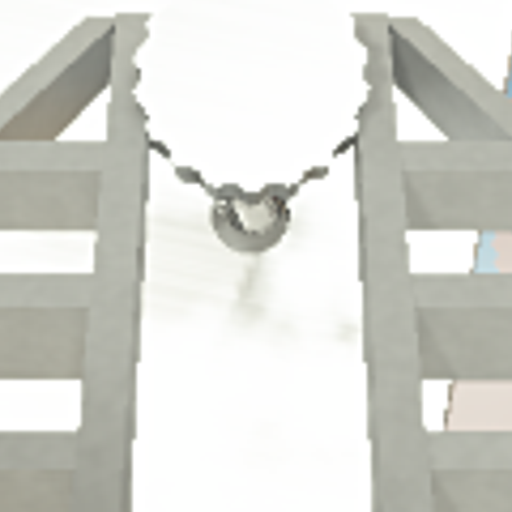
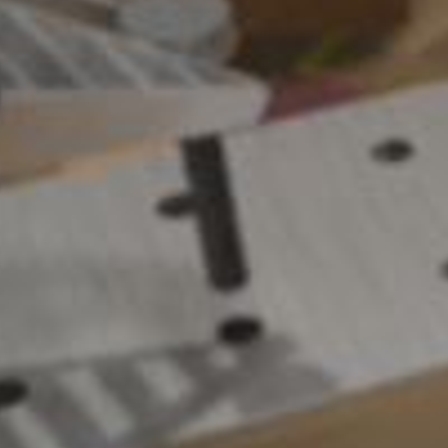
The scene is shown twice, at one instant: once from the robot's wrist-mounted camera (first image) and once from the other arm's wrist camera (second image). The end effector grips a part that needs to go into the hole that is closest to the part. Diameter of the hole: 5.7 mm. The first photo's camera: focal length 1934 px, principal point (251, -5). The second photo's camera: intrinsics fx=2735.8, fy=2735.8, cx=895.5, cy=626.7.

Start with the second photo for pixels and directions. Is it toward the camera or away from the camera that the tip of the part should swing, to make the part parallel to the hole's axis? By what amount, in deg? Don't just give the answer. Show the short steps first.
Tip at (229, 282)
30 mm back along its center line: (183, 60)
If it were straight, that would be at (183, 60)
The difference has a component of 0.2 px toward the camera
At about 4.85 px/mm, that's 0.2 / 4.85 = 0.0 mm
Its upper end leans asin(0.0 / 30) = 0° that way
So: 0°
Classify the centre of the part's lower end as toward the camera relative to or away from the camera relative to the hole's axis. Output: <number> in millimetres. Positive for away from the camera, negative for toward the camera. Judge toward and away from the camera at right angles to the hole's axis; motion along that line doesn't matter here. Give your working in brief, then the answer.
Tip at (229, 282), hole at (239, 329)
Gap along the axis ≈ 7.0 mm
Pushed straight in, it lands at (239, 330)
Its miss has a component of 0.3 px toward the camera
Scale that way ≈ 5.05 px/mm
Offset = 0.3 / 5.05 = 0.1 mm
So: -0.1
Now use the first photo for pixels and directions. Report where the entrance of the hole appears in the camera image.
(250, 215)
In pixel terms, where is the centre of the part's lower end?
(250, 198)
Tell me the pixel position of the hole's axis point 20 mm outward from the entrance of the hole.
(250, 161)
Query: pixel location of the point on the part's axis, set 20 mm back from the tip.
(251, 138)
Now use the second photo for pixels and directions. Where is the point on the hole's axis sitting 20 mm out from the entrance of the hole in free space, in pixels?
(210, 189)
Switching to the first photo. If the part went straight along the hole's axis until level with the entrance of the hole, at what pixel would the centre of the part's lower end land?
(250, 215)
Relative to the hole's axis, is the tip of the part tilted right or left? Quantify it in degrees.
0°
